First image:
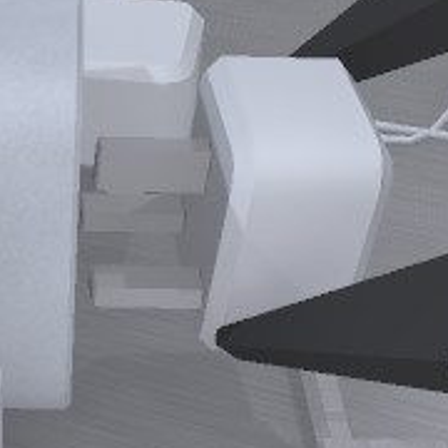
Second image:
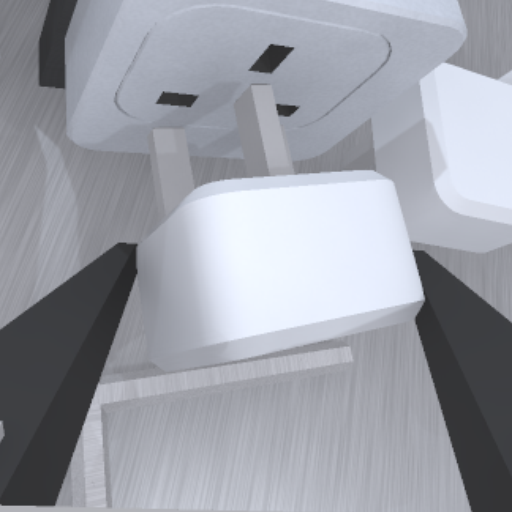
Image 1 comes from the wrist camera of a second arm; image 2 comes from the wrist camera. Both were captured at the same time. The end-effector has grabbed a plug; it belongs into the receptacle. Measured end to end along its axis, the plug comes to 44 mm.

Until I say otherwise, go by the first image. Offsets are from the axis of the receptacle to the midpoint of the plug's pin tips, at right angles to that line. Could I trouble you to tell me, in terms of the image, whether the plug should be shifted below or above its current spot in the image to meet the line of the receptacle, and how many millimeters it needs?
Above, 6 mm
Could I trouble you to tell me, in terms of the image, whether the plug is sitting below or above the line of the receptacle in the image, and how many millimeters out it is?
Below, 6 mm
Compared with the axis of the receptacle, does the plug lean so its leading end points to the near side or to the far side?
Near side
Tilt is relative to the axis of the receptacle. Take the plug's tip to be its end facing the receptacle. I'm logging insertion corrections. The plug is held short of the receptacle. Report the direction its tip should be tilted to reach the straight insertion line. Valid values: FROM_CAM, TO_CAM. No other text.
FROM_CAM
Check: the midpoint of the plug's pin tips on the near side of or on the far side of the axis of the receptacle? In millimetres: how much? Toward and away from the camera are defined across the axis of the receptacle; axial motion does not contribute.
Far side, 3 mm
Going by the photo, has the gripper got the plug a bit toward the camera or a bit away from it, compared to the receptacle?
A bit away from the camera, 3 mm.
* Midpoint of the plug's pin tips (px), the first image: (90, 201)
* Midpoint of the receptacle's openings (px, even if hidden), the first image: (77, 164)
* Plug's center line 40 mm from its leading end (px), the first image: (322, 207)
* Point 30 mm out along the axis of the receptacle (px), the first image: (259, 167)
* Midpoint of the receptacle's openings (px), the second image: (252, 81)
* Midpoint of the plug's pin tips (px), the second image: (235, 109)
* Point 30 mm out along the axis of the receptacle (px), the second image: (277, 240)
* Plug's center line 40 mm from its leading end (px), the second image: (278, 324)
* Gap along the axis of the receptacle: 2 mm
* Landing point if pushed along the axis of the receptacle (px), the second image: (234, 98)
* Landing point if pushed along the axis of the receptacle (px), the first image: (76, 201)
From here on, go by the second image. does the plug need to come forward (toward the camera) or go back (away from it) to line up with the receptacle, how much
forward, 6 mm
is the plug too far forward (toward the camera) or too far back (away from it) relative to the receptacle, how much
too far back, 6 mm
